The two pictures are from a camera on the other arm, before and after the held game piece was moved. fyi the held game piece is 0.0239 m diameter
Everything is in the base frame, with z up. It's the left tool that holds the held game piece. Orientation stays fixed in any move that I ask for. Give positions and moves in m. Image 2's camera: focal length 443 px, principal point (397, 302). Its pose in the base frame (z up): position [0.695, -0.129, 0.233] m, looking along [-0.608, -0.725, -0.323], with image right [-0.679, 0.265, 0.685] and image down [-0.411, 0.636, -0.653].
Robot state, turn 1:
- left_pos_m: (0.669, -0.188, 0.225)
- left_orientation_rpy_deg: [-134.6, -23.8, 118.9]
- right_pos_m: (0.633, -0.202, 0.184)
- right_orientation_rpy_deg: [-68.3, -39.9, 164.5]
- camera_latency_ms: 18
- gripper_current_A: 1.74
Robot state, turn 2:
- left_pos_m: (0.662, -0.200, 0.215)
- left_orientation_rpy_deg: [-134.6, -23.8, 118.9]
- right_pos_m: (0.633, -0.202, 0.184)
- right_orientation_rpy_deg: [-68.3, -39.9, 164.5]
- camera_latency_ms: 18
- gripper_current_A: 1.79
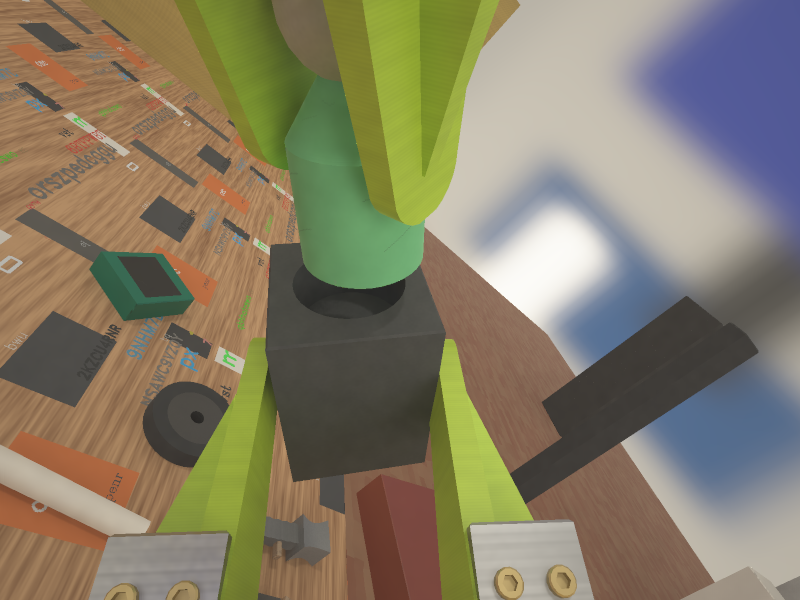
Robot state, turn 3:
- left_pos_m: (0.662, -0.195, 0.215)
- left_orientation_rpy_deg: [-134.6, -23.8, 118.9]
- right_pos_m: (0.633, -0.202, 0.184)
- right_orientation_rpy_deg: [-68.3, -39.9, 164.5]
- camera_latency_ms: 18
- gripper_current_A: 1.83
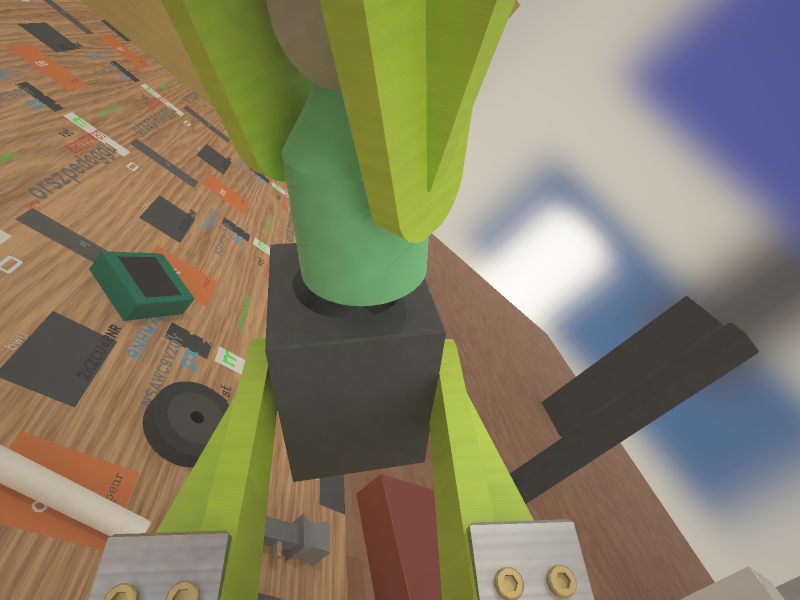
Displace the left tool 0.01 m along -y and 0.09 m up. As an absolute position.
(0.662, -0.205, 0.305)
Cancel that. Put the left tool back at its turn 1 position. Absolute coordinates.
(0.669, -0.188, 0.225)
